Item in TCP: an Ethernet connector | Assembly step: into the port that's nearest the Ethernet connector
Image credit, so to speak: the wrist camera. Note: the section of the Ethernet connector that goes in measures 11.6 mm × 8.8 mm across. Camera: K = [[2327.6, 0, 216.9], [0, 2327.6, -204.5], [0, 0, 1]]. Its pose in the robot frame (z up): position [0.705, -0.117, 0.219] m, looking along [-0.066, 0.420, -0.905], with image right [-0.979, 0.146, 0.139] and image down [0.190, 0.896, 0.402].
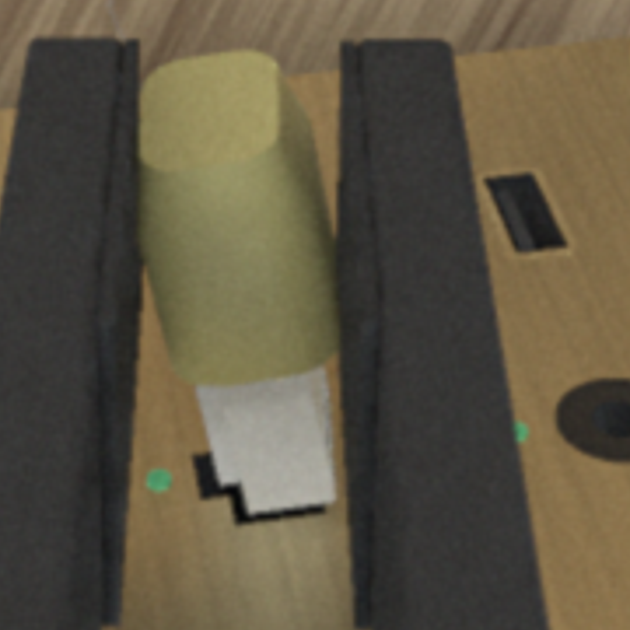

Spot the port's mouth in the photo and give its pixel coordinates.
(267, 467)
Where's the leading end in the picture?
(291, 453)
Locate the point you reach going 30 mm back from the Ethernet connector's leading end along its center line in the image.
(218, 149)
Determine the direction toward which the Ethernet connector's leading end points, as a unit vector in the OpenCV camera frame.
[0.19, 0.86, 0.48]
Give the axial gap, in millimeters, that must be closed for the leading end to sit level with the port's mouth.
1.0 mm
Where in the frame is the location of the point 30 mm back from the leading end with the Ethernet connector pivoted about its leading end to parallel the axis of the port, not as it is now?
(275, 124)
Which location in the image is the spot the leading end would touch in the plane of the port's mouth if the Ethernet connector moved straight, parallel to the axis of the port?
(291, 463)
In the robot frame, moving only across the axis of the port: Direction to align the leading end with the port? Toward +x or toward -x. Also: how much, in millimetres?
+x, 1.9 mm
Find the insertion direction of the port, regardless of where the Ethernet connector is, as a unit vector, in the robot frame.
[0.10, 1.00, 0.00]
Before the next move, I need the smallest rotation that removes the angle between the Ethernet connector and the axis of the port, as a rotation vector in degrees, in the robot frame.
[3, 0, -8]
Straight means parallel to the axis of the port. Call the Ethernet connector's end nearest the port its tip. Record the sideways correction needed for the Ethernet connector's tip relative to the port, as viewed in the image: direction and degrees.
Left, 8°
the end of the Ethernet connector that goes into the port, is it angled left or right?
right
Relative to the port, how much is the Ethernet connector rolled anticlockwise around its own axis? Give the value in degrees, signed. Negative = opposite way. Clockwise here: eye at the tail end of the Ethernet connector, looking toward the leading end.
-9
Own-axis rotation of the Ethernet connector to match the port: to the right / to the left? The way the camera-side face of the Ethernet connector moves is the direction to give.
Right
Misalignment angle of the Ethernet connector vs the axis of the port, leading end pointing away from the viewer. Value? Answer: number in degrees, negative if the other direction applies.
4
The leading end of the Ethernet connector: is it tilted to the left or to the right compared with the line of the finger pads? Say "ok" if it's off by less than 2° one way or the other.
Right
